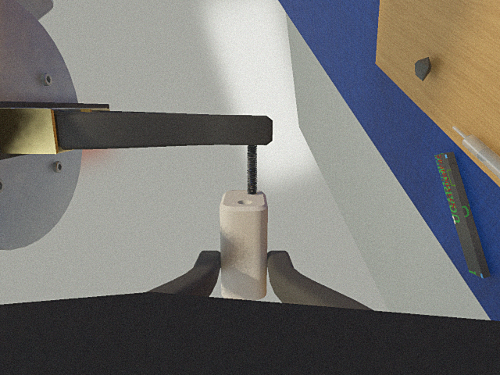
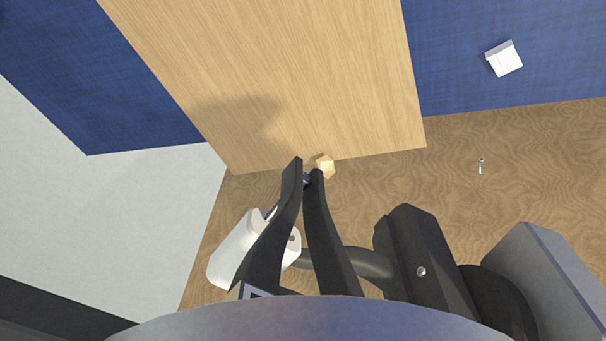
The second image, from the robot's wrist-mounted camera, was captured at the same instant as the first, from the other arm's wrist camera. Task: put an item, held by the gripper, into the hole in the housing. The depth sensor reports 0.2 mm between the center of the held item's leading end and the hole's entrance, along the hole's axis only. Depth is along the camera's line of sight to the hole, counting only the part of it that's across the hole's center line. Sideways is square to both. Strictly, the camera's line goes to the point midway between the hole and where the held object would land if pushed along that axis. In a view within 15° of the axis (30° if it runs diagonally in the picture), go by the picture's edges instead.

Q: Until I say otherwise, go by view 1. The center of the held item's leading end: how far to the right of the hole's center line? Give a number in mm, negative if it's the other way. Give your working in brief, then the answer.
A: Tip at [252, 193], hole at [244, 202]
Gap along the axis ≈ 0.2 mm
Pushed straight in, it lands at [252, 194]
Its miss has a component of 7.3 px to the right
Scale that way ≈ 2.84 px/mm
Offset = 7.3 / 2.84 = 2.6 mm
Answer: 2.6
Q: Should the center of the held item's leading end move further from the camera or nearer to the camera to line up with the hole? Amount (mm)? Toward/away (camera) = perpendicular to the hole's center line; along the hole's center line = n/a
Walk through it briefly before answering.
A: View 1: tip at [252, 193], hole at [244, 202]
View 2: tip at [267, 219], hole at [289, 235]
Let g be the gap along the axis, d the offset away from view 1's camera, and s the offset to the right in view 1
s ≈ 2.6 mm
In view 1 it looks 3.0 mm out along the axis: 0.96 g + 0.28 d = 3.0
In view 2 it looks -10.4 mm across the axis (right is positive): -0.88 d - 0.48 s = -10.4
Solving: g = 0.1 mm, d = 10.4 mm
Answer: Nearer, 10.4 mm
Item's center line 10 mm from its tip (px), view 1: [252, 167]
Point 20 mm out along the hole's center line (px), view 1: [244, 142]
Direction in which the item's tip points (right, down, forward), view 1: [0.00, 0.97, 0.24]
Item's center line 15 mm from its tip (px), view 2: [289, 195]
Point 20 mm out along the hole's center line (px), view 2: [320, 203]
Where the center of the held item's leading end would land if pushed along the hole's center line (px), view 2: [267, 219]
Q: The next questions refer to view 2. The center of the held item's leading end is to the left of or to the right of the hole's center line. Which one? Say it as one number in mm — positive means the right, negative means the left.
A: -10.5
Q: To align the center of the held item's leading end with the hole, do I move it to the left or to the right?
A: Right
